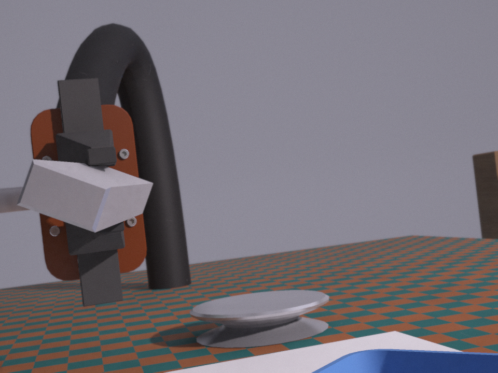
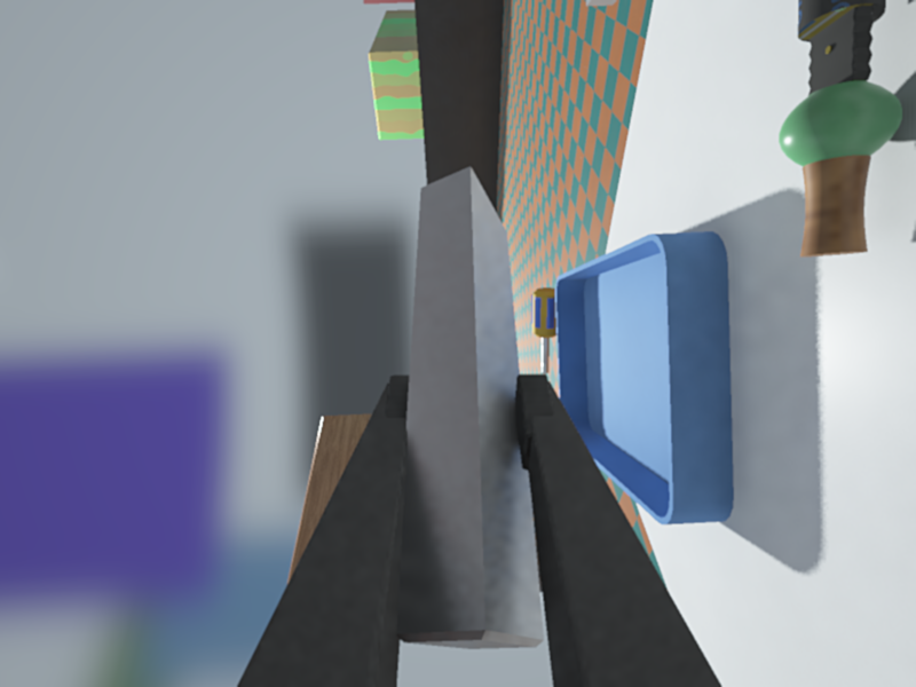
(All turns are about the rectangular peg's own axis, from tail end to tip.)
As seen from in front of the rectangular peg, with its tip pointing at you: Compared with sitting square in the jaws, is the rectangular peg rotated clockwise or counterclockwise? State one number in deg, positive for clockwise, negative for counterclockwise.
+25.9
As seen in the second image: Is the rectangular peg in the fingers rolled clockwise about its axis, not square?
no
